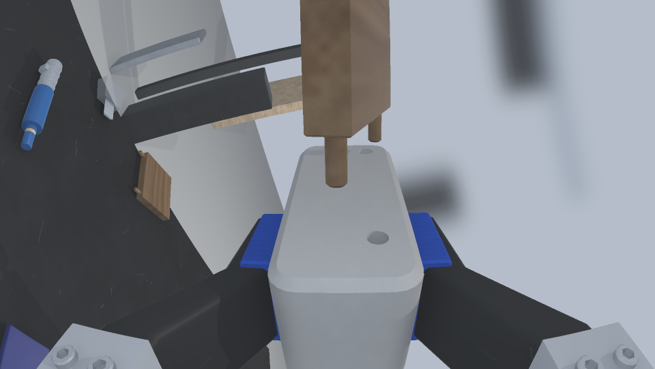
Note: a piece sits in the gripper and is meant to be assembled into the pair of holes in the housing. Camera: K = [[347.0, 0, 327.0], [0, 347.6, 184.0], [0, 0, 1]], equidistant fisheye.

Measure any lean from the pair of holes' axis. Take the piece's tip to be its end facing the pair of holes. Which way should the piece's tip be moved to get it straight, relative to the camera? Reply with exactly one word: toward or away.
away
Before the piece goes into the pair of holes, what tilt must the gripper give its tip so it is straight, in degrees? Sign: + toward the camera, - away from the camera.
-10°
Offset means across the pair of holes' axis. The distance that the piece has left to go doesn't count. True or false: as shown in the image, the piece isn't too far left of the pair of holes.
False
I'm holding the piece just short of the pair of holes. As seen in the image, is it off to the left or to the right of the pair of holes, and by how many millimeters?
To the left, 2.6 mm
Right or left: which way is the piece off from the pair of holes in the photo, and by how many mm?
Left, 2.6 mm
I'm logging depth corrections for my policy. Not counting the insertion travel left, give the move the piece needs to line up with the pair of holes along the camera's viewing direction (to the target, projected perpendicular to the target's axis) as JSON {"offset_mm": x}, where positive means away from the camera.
{"offset_mm": -1.3}
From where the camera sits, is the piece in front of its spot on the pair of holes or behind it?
behind
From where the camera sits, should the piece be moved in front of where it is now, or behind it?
in front
